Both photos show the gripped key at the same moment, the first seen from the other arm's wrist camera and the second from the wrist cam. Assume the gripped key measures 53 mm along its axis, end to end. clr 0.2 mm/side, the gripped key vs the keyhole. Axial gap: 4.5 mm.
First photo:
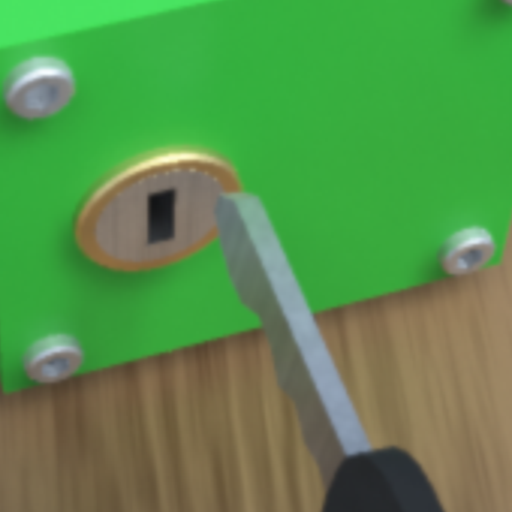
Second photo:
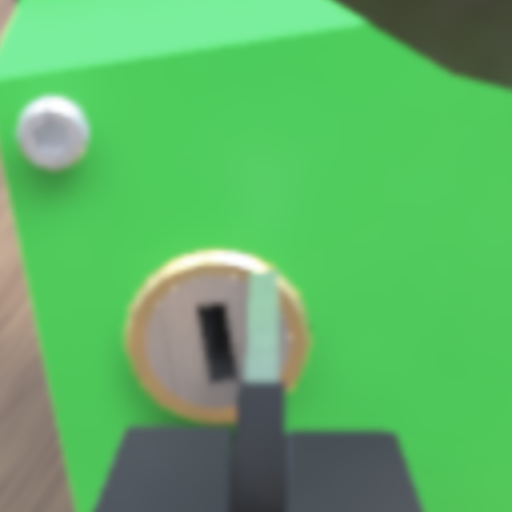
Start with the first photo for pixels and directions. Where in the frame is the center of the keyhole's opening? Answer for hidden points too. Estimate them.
(160, 216)

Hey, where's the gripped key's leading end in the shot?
(228, 201)

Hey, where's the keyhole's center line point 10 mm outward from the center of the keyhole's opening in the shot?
(192, 293)

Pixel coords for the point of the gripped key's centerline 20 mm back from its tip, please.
(299, 365)

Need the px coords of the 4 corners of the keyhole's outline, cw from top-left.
(147, 194), (175, 187), (174, 238), (146, 245)

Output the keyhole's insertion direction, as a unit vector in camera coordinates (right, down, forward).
[-0.32, -0.75, 0.58]

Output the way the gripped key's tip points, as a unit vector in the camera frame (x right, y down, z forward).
[-0.32, -0.75, 0.57]

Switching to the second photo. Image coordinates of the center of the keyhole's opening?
(217, 342)

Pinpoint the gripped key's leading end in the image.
(263, 297)

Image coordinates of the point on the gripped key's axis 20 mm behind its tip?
(261, 393)

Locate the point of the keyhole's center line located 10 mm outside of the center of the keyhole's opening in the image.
(214, 387)

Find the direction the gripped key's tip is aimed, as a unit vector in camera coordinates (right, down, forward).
[0.04, -0.47, 0.88]

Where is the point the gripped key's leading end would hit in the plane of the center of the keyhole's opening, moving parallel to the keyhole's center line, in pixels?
(263, 278)

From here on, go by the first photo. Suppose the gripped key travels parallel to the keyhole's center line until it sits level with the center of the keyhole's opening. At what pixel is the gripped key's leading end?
(213, 167)

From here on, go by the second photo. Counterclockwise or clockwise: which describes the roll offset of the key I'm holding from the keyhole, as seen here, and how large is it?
Clockwise, 9°.

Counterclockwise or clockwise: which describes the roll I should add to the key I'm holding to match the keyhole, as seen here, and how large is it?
Counterclockwise, 9°.

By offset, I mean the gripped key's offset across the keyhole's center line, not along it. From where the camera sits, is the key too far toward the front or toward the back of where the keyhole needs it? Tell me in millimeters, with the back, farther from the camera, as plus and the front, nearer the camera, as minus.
-7 mm

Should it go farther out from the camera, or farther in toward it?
Farther out from the camera, 7 mm.

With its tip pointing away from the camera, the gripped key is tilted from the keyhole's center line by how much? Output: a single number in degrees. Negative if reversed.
-1

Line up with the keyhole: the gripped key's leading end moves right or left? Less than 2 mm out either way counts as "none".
Left

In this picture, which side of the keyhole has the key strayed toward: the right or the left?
It has strayed toward the right.
